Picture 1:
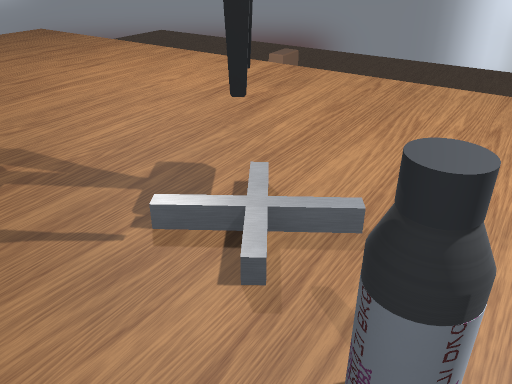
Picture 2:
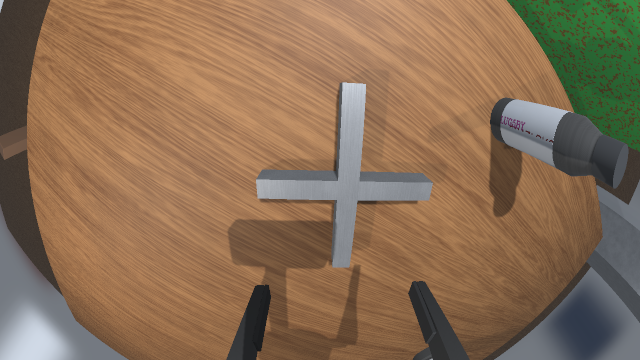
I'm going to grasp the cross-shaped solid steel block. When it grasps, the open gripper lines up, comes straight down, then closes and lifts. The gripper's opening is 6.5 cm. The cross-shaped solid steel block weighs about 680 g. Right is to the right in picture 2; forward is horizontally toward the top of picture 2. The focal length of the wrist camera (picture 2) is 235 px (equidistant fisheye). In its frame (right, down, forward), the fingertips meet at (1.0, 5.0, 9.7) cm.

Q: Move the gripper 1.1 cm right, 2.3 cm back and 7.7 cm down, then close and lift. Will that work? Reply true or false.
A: false

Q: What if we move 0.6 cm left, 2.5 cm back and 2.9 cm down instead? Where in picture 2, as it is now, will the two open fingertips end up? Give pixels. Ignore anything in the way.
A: (272, 281) and (378, 280)

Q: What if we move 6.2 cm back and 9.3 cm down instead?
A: (294, 257) and (365, 257)

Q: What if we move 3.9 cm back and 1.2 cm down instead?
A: (282, 316) and (388, 313)

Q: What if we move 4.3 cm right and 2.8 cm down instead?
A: (356, 251) and (458, 244)

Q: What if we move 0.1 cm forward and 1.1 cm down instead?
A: (273, 272) and (404, 269)

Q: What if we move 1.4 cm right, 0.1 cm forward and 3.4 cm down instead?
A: (304, 244) and (414, 241)

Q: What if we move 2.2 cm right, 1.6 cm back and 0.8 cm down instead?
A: (318, 300) and (434, 291)
